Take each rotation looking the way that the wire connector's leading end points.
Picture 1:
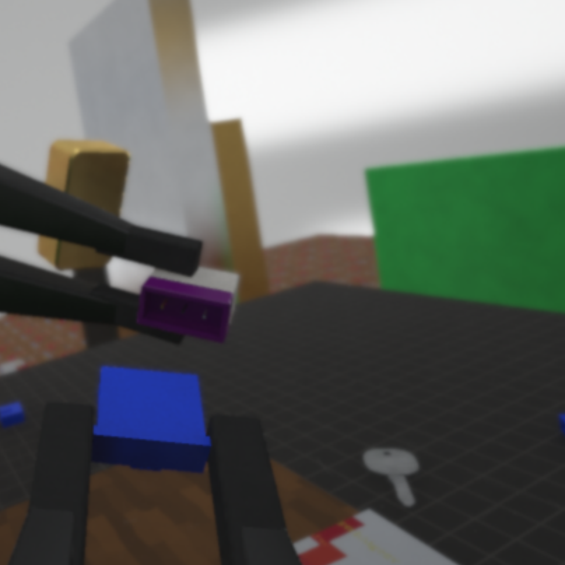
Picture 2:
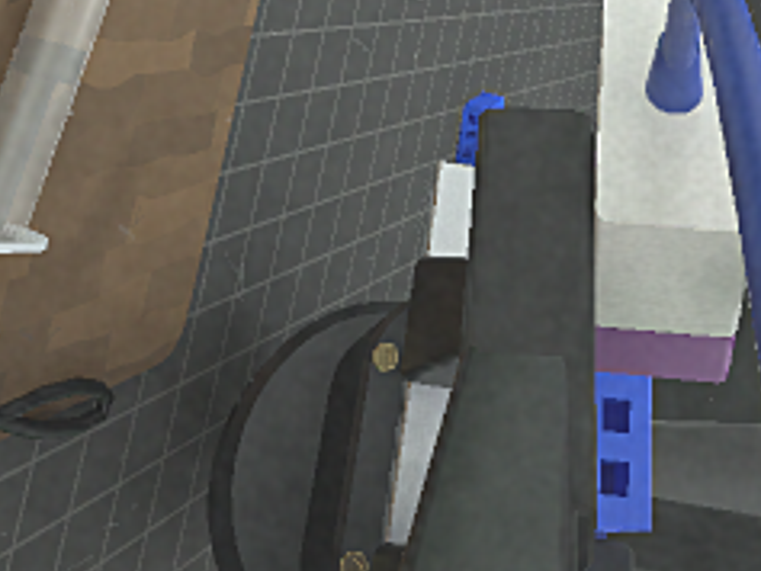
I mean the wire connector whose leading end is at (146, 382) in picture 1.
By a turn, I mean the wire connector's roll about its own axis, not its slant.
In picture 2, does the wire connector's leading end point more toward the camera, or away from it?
toward
